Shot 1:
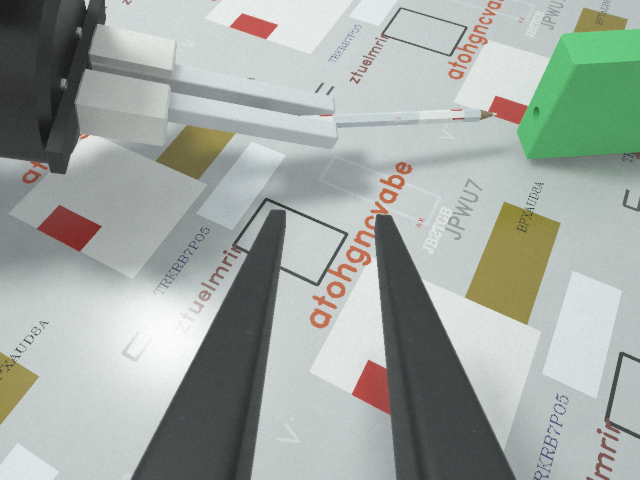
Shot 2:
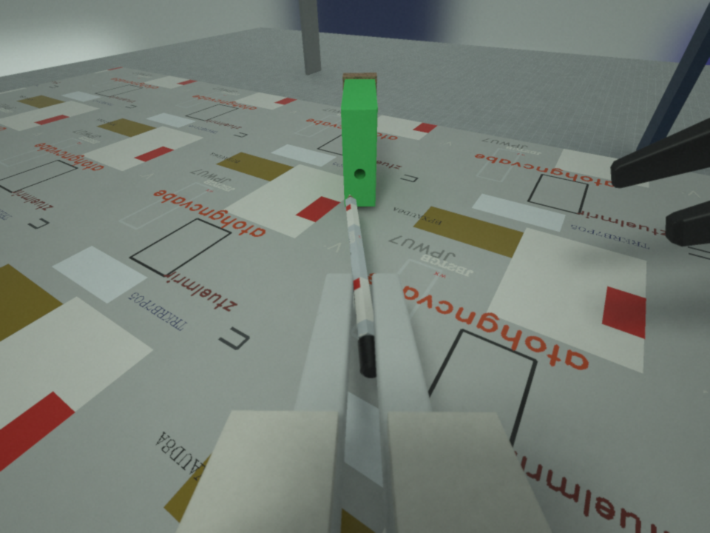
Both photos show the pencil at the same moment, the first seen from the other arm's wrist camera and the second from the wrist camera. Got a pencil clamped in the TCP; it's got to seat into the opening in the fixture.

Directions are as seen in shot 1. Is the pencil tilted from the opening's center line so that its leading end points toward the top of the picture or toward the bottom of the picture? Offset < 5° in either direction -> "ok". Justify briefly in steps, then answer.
Leading end at (496, 114)
50 mm back along its center line: (411, 117)
If it were straight, that would be at (407, 119)
The difference has a component of 1.5 px toward the top of the picture
At about 1.86 px/mm, that's 1.5 / 1.86 = 0.8 mm
Its rear end leans asin(0.8 / 50) = 1° that way, so its leading end points toward the bottom of the picture
Final answer: ok

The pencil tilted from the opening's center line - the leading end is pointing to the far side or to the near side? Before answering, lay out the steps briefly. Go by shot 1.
If it were straight, the pencil would be seen about 69° from end-on
It's seen about 62° from end-on
Its rear end leans 69 - 62 = 7° to the near side, so its leading end points to the far side
Final answer: Far side

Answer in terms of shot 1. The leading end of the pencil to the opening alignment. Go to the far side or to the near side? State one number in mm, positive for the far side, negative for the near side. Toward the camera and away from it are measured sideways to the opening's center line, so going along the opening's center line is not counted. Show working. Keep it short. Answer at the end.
Shot 1: leading end at (496, 114), opening at (536, 113)
Shot 2: leading end at (349, 195), opening at (359, 174)
Let g be the gap along the axis, d the offset away from shot 1's camera, and s the offset downward in shot 1
s ≈ -1.0 mm
In shot 1 it looks 20.4 mm out along the axis: 0.91 g + 0.42 d = 20.4
In shot 2 it looks -6.3 mm across the axis (right is positive): -0.68 d + 0.74 s = -6.3
Solving: g = 18.6 mm, d = 8.2 mm
Final answer: -8.2

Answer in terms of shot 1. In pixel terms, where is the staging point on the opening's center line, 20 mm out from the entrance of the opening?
(499, 115)

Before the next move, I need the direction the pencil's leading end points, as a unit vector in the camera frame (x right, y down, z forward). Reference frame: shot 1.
[0.99, -0.08, 0.14]

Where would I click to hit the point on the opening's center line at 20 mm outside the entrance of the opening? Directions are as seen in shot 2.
(359, 188)

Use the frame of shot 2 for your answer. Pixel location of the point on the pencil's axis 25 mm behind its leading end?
(351, 212)

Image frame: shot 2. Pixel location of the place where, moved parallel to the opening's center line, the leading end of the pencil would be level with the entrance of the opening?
(350, 181)

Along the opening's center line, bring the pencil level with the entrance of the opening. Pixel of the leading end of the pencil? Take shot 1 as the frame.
(529, 112)

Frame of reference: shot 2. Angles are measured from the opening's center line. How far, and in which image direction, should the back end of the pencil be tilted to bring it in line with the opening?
4° to the left

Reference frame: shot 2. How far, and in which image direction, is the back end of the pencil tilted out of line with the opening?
4° to the right

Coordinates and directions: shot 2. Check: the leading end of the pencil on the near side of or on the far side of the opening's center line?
Far side

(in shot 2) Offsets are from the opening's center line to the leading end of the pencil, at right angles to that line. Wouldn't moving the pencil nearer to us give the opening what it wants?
Yes
